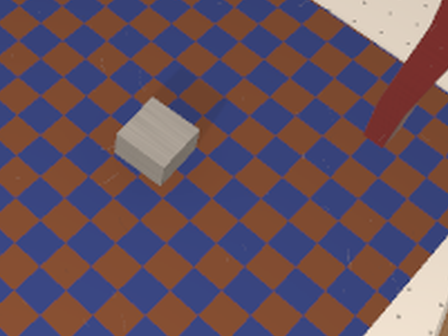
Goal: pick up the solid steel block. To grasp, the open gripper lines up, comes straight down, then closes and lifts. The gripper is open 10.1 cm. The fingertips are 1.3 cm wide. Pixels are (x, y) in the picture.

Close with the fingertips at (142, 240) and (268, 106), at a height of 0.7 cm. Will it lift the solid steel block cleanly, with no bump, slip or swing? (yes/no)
no
